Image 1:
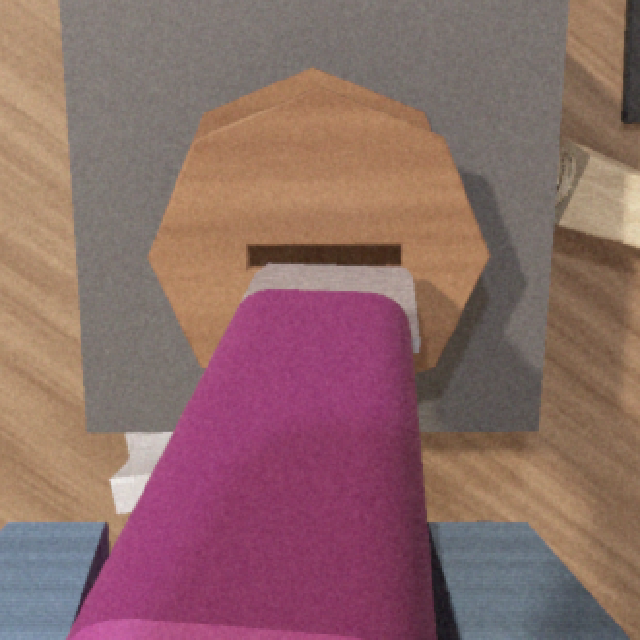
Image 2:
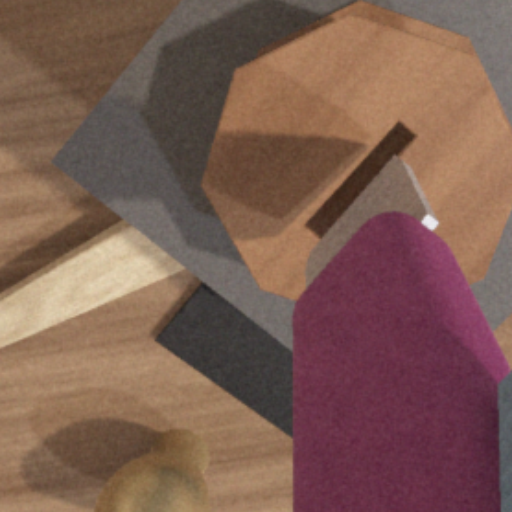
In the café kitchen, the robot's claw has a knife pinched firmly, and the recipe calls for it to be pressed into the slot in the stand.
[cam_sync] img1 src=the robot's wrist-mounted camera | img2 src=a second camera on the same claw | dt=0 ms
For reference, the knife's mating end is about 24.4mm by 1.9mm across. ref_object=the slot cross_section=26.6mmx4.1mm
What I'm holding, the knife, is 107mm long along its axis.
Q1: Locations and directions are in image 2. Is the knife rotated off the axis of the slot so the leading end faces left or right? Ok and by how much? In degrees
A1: left, 8°

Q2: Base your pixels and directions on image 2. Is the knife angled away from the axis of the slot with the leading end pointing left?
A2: yes

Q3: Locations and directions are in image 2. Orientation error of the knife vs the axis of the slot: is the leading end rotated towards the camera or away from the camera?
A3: away

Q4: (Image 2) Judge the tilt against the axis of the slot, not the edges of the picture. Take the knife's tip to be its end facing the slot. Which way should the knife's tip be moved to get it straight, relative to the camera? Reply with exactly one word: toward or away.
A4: toward

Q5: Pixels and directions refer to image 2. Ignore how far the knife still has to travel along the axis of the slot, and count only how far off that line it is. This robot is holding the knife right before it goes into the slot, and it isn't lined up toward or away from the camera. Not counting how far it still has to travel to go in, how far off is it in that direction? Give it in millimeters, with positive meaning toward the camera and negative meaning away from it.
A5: -1.6 mm

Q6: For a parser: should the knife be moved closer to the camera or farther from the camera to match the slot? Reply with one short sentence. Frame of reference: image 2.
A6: It should be moved closer to the camera.

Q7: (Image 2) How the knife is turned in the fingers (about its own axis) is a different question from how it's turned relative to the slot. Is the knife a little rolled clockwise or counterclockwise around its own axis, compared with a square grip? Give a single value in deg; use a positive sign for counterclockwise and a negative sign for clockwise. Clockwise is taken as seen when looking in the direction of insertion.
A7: 0

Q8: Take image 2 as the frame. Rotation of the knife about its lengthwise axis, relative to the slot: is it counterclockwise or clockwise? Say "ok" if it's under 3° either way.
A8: ok
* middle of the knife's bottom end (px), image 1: [336, 268]
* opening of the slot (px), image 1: [325, 257]
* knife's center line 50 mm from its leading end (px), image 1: [313, 380]
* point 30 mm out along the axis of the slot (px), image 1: [337, 328]
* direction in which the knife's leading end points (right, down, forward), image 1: [0.14, -0.16, 0.98]
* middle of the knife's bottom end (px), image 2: [354, 205]
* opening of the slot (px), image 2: [358, 182]
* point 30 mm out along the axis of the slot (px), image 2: [342, 242]
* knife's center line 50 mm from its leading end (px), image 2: [382, 329]
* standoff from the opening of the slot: 8.0 mm
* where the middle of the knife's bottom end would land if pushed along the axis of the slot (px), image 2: [358, 190]
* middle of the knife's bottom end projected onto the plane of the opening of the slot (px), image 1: [333, 251]

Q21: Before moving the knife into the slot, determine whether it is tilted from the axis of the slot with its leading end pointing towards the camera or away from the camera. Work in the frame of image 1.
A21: away

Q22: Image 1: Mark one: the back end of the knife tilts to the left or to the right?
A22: left

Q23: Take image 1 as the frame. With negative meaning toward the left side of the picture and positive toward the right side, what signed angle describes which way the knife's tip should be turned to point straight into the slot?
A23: -6°
